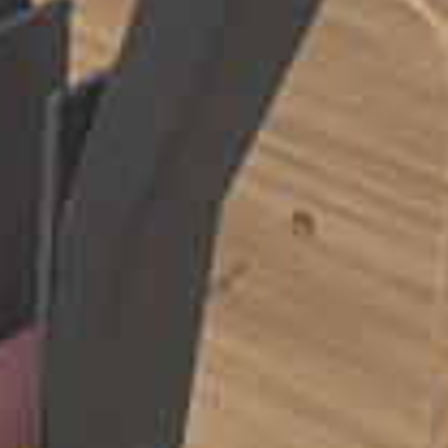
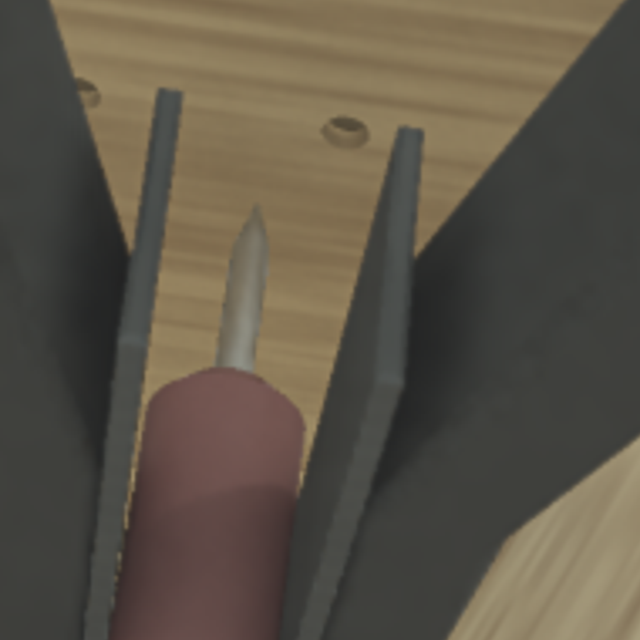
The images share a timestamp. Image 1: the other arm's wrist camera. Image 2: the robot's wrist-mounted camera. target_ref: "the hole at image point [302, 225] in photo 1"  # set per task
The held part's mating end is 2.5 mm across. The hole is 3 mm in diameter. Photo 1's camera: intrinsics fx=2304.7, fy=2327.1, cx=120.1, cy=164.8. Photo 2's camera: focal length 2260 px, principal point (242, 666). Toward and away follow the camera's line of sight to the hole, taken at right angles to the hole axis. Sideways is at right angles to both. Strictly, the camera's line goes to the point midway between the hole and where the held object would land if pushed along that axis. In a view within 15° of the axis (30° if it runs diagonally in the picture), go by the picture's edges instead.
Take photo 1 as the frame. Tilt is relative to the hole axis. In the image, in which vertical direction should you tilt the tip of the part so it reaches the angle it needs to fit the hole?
Down
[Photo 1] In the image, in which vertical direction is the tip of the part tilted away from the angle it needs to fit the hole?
Up
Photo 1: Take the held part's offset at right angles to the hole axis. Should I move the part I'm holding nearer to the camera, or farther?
I should move it nearer.
